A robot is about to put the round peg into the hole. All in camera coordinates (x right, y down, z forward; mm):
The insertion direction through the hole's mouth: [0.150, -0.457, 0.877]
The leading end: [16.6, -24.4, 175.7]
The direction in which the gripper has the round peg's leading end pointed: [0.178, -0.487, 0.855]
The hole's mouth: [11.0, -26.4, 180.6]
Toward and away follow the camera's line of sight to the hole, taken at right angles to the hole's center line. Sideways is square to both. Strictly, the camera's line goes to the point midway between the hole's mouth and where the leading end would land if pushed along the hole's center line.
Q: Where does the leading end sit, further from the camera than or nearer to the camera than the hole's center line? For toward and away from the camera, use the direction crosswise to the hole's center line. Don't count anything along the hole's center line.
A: nearer

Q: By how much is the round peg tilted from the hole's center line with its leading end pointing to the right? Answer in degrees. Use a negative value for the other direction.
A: 1.2

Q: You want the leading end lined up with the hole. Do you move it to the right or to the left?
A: left

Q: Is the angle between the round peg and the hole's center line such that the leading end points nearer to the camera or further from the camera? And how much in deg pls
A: 2.4° nearer
